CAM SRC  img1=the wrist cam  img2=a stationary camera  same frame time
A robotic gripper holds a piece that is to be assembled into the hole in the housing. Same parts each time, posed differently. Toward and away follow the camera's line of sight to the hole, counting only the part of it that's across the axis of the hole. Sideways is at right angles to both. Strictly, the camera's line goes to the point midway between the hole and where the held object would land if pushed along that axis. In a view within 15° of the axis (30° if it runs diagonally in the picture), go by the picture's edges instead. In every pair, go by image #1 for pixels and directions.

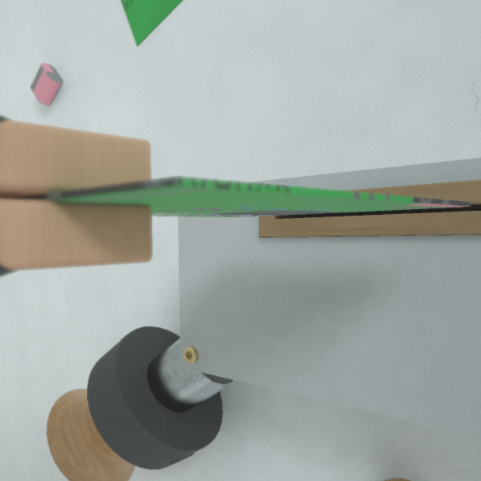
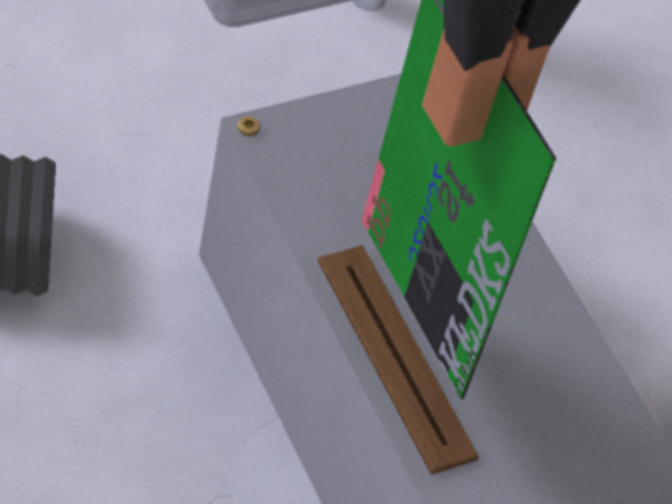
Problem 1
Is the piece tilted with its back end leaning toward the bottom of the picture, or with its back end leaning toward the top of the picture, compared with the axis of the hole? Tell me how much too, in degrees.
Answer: 0°
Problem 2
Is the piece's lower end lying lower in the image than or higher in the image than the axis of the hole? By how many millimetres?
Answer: 0.0 mm
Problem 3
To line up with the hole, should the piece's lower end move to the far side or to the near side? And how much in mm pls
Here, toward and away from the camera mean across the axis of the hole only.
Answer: 0.0 mm
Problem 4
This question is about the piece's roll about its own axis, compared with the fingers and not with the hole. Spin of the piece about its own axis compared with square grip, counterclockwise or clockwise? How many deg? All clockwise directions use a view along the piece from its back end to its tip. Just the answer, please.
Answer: 0°
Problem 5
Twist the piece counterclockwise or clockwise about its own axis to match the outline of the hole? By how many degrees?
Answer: 0°
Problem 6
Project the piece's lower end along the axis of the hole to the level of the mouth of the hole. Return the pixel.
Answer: (369, 212)

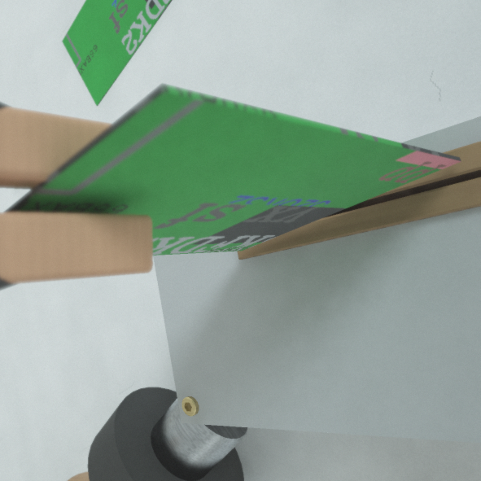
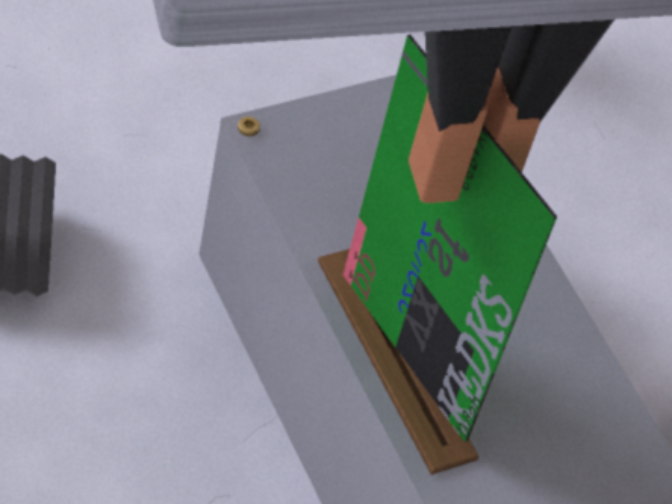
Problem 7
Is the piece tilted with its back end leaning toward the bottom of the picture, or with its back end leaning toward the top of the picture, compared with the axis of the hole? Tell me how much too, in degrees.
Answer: 0°
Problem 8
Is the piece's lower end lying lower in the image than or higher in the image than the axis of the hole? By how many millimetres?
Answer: lower, 1.0 mm
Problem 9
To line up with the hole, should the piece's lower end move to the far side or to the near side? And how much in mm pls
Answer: near side, 2.4 mm
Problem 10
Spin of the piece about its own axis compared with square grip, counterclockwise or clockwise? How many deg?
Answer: counterclockwise, 20°
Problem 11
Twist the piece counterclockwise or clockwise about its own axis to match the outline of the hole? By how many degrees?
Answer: clockwise, 8°
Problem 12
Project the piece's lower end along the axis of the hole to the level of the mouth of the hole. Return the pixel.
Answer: (338, 211)

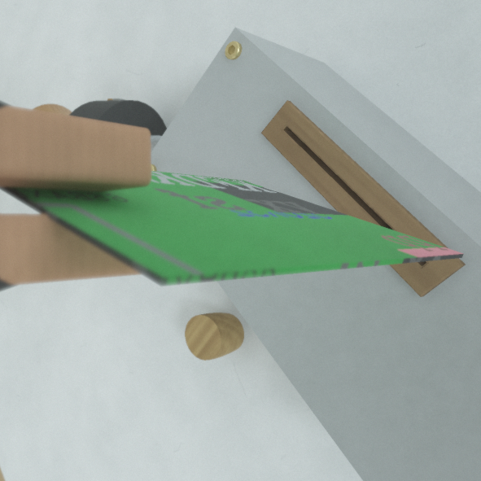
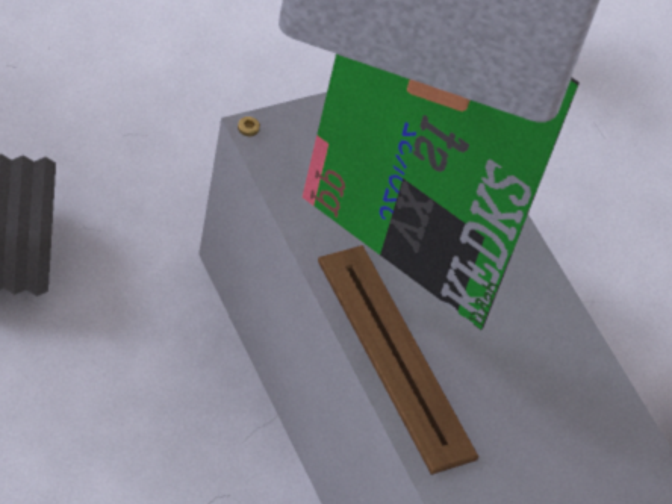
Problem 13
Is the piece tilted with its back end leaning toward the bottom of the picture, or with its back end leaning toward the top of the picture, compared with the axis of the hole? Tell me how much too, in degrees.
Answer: 0°
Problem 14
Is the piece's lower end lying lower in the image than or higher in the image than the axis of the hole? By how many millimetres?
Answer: lower, 6.1 mm
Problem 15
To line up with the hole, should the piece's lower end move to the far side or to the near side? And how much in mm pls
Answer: far side, 8.9 mm
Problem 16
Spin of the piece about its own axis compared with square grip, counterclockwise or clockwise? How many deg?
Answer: clockwise, 21°
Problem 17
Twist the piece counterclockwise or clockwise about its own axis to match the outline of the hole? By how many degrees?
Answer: clockwise, 27°
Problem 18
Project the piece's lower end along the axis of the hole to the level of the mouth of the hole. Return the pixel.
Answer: (378, 214)

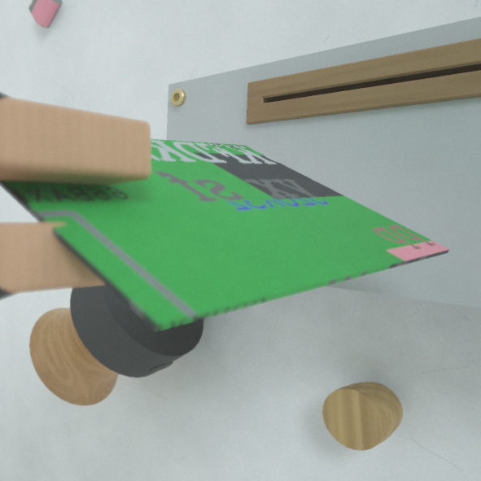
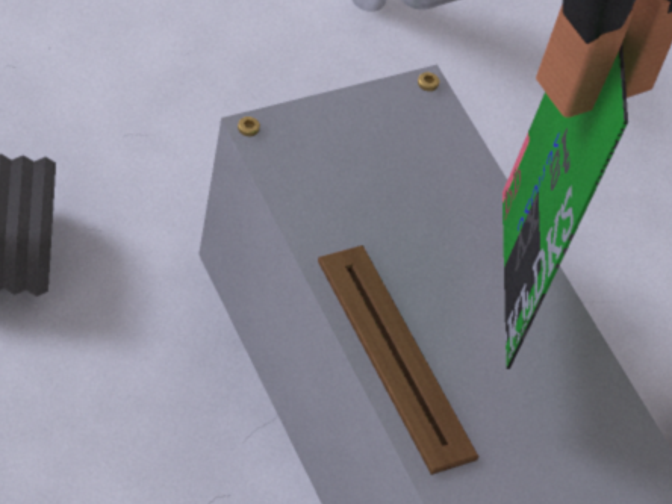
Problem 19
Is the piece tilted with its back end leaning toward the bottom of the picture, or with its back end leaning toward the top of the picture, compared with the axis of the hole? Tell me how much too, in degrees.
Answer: down, 3°
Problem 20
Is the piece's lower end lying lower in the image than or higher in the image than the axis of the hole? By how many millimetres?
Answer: lower, 25.5 mm
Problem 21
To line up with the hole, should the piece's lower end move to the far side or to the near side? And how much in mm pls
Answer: far side, 10.7 mm
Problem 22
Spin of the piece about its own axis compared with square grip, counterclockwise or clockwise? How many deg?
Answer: clockwise, 31°
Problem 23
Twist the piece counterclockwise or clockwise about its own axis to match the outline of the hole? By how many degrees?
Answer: counterclockwise, 27°
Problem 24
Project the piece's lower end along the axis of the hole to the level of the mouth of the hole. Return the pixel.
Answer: (361, 194)

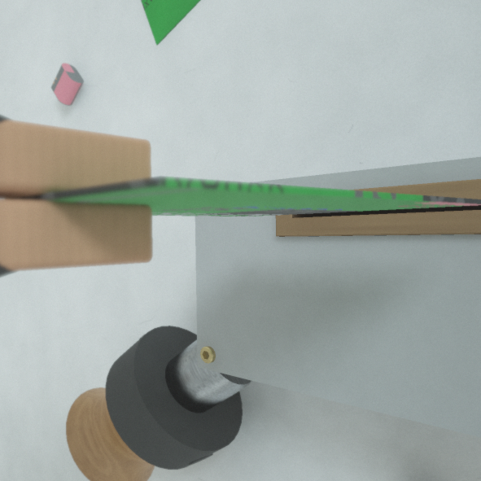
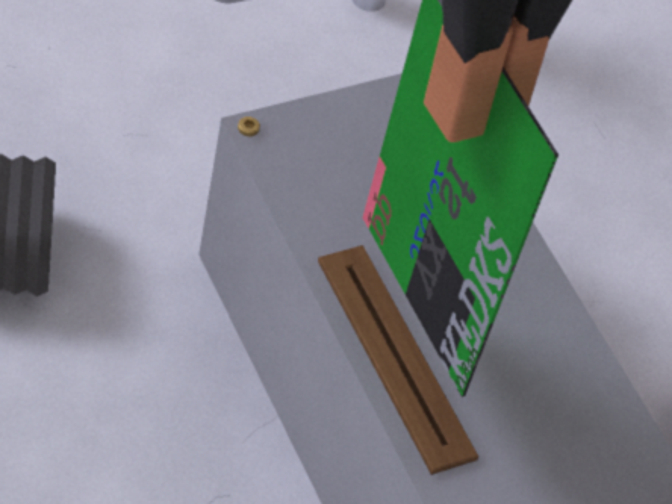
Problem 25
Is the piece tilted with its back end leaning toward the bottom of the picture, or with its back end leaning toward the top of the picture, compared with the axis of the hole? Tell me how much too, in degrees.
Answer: 0°
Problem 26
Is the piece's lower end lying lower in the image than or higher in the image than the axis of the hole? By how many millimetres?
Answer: lower, 0.1 mm
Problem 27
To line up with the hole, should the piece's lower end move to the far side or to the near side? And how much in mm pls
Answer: 0.0 mm
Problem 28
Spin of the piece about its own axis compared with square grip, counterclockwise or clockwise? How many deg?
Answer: 0°
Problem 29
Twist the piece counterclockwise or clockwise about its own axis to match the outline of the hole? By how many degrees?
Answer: 0°
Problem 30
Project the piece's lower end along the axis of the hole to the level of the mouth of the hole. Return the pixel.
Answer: (388, 211)

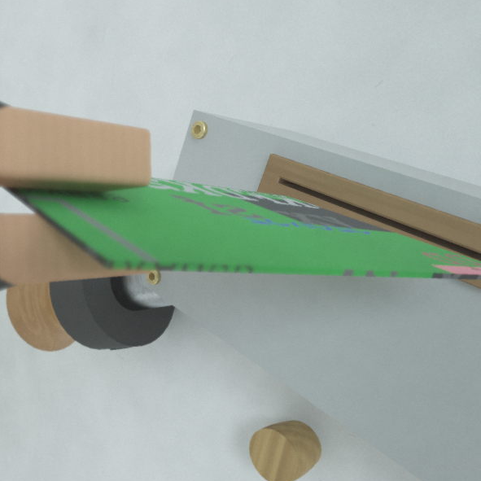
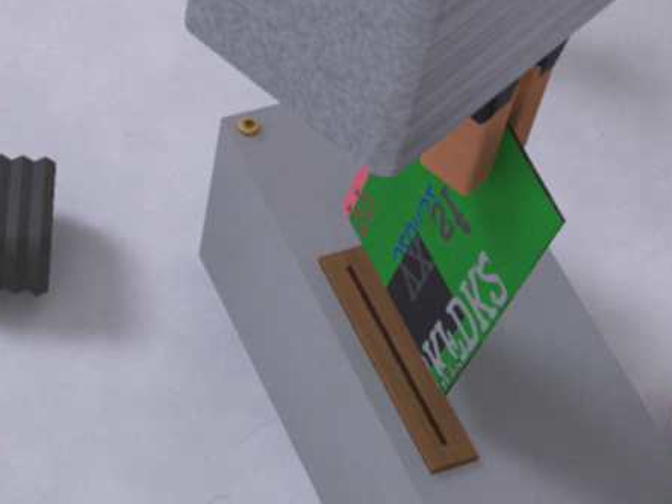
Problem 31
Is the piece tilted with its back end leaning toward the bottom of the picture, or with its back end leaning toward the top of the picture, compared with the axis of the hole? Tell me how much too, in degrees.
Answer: up, 3°
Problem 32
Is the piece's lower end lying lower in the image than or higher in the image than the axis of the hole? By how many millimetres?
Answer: lower, 3.3 mm
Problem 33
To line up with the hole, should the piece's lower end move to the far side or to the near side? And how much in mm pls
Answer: far side, 7.2 mm
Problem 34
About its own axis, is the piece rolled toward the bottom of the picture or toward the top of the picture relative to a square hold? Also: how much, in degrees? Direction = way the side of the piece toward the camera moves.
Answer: down, 19°
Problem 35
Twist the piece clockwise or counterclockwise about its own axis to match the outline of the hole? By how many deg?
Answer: clockwise, 4°
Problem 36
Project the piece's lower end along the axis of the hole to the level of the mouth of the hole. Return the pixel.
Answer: (404, 230)
